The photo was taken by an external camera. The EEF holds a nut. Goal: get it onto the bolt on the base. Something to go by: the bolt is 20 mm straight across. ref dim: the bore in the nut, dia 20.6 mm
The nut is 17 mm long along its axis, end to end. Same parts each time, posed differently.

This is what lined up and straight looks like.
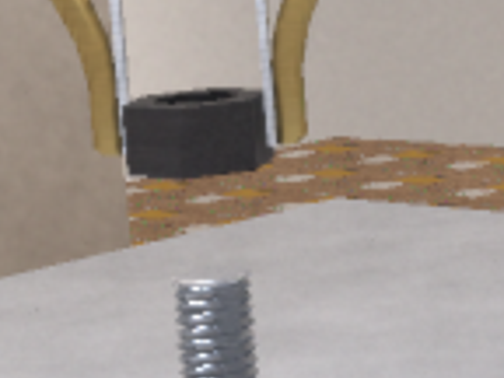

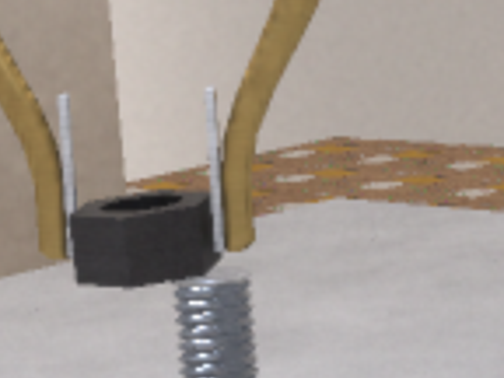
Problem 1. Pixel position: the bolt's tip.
(210, 273)
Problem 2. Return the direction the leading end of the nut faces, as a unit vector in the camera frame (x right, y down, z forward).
[0.12, 0.98, 0.14]
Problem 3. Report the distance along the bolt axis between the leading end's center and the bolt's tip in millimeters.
2.0 mm

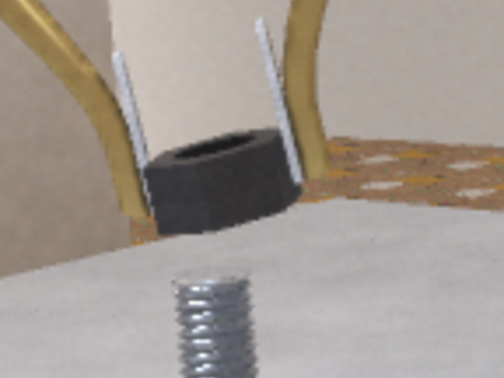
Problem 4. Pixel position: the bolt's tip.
(210, 273)
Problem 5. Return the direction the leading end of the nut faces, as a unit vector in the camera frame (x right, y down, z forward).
[0.24, 0.96, 0.13]
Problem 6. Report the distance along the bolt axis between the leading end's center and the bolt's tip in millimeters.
15.3 mm

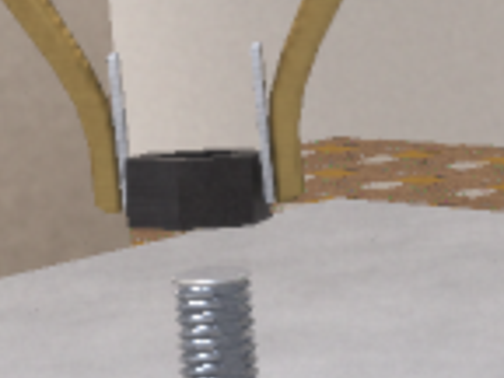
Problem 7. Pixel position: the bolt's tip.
(210, 273)
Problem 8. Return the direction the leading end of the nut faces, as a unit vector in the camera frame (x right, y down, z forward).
[0.05, 1.00, 0.06]
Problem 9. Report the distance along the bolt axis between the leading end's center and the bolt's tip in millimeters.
10.5 mm

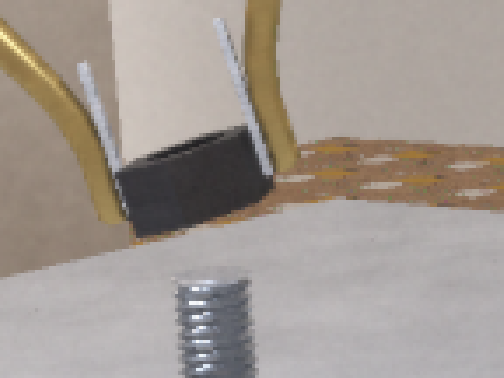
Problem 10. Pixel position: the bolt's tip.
(210, 273)
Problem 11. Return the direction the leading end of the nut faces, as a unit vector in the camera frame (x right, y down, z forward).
[0.32, 0.94, 0.09]
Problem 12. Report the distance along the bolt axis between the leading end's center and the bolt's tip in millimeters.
14.4 mm

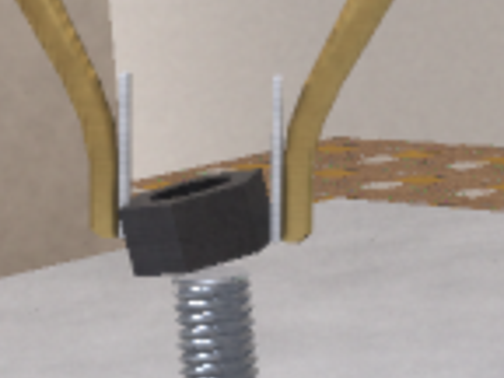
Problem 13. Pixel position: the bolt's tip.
(210, 273)
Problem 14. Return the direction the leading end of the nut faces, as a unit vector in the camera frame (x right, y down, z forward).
[0.24, 0.96, 0.12]
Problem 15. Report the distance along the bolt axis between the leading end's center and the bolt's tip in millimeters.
5.3 mm

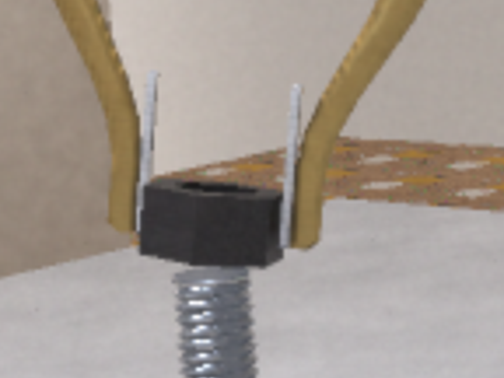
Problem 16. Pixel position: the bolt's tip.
(210, 273)
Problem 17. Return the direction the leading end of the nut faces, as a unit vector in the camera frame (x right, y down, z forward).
[-0.08, 0.99, 0.09]
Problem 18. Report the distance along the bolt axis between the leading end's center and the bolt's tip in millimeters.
3.3 mm

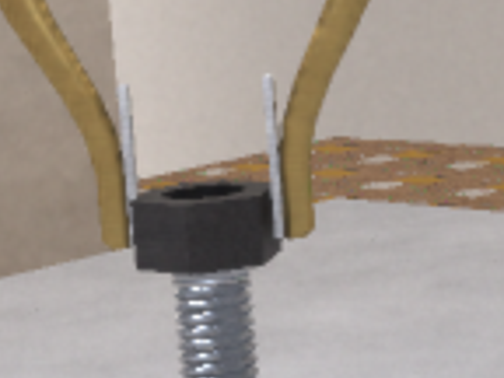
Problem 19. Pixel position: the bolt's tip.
(210, 273)
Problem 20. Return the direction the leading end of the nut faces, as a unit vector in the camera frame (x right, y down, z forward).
[0.09, 0.99, 0.13]
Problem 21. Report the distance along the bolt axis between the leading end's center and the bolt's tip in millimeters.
3.1 mm
